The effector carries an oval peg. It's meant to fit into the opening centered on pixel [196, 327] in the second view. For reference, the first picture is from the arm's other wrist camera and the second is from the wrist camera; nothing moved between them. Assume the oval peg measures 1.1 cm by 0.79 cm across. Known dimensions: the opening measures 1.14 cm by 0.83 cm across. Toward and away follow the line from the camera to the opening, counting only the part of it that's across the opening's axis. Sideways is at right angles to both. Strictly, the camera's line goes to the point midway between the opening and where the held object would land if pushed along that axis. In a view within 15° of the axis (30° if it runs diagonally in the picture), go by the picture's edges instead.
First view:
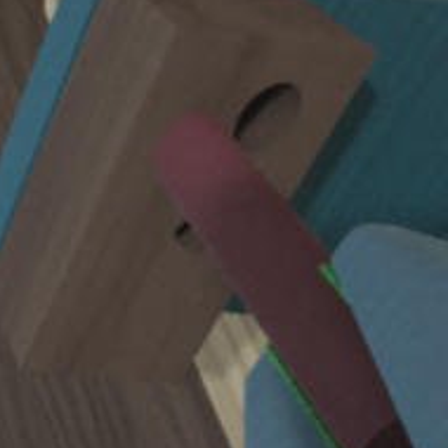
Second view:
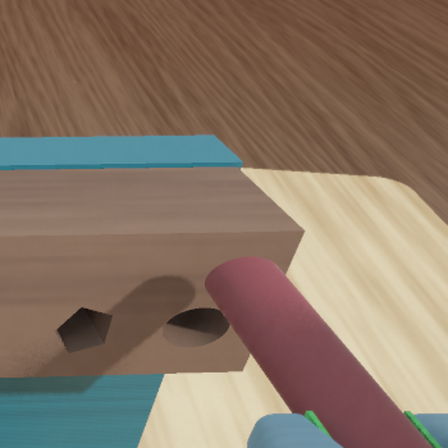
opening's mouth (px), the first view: (267, 119)
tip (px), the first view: (185, 146)
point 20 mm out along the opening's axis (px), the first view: (349, 198)
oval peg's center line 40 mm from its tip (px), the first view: (353, 370)
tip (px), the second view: (242, 279)
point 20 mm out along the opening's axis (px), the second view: (253, 407)
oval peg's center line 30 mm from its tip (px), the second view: (347, 415)
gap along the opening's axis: 8.3 mm
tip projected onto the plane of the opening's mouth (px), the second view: (217, 250)
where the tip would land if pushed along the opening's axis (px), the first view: (159, 116)
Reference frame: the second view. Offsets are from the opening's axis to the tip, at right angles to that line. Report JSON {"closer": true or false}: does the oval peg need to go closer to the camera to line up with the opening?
{"closer": false}
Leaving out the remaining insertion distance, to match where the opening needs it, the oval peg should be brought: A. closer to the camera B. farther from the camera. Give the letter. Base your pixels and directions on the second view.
B
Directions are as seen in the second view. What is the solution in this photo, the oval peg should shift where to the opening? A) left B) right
A
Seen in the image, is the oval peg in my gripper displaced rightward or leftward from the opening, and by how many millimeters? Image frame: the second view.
Rightward, 9.6 mm
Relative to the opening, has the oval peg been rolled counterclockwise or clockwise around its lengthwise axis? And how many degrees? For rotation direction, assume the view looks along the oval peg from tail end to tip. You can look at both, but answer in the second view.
counterclockwise, 0.4°
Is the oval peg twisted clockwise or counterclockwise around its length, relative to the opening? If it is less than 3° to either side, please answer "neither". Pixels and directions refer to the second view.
neither
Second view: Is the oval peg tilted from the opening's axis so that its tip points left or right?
right
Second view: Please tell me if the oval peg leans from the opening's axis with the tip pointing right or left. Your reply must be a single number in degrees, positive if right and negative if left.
2.1
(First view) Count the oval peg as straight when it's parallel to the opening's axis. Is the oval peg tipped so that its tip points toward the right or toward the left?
Its tip points toward the right.
